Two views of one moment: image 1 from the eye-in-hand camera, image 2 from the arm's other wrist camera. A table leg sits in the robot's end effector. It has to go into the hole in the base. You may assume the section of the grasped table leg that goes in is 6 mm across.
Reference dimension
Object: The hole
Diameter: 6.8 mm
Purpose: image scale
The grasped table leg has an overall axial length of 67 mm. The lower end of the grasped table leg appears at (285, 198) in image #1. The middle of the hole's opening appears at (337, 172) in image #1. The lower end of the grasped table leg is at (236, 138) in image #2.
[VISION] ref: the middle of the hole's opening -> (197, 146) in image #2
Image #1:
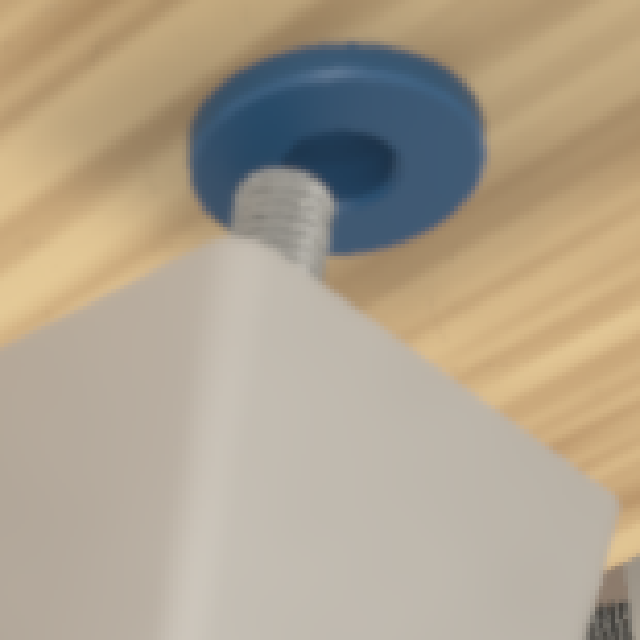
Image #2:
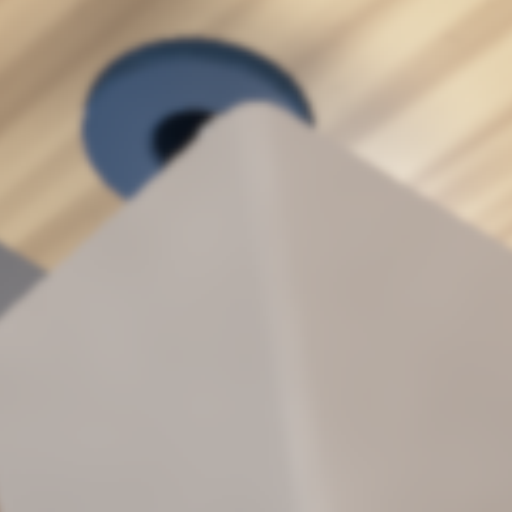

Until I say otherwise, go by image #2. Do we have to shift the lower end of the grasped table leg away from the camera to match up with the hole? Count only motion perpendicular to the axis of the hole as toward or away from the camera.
yes
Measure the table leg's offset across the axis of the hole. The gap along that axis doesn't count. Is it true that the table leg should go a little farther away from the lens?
Yes
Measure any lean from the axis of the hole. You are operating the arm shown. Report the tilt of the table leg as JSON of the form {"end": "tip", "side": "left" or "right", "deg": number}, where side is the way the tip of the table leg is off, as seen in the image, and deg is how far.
{"end": "tip", "side": "left", "deg": 10}
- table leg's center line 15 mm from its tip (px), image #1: (251, 408)
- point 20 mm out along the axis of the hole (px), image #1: (358, 461)
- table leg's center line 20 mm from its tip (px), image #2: (269, 339)
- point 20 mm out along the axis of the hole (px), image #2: (176, 347)
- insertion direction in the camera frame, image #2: [0.03, -0.79, 0.62]
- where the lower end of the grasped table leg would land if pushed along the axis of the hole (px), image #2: (236, 132)
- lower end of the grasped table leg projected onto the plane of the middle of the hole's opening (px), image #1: (285, 189)
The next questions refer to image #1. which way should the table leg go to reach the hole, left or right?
right
